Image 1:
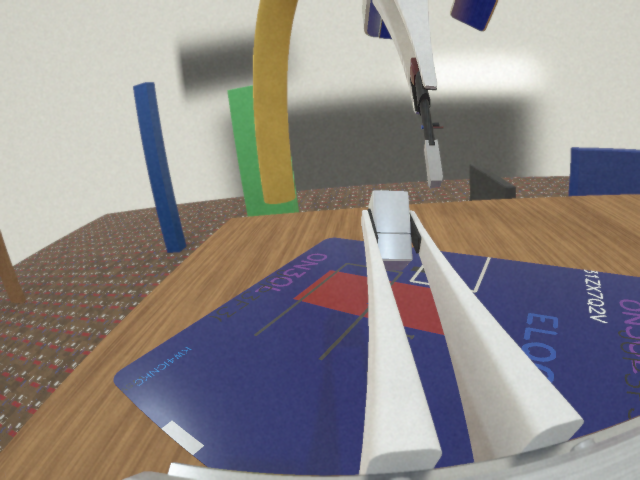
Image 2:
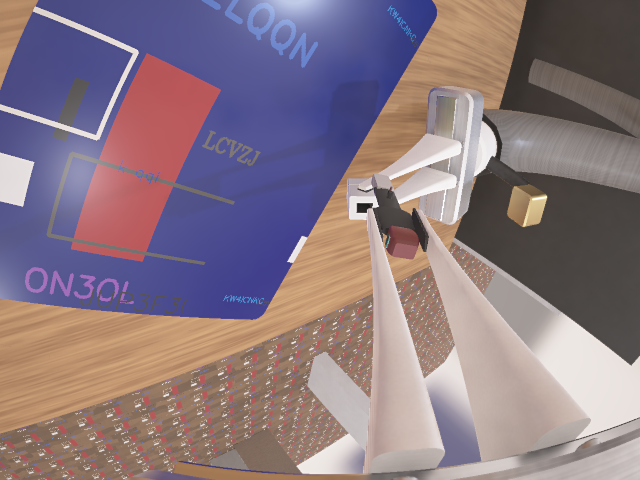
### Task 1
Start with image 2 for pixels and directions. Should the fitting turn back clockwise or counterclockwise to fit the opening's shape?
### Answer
counterclockwise
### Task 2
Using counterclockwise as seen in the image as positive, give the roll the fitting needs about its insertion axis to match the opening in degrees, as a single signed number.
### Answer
10
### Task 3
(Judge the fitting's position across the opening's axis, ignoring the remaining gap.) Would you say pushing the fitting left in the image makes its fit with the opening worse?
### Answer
No
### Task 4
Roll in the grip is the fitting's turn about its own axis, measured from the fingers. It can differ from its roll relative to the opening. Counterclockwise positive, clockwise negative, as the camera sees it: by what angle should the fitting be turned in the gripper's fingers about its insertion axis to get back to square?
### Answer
10°
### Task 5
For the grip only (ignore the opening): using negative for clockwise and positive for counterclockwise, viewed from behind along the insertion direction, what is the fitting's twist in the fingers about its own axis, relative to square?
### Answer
-10°
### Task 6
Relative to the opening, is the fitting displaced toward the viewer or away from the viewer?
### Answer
Toward the viewer
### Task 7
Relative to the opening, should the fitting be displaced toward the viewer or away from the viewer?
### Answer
Away from the viewer
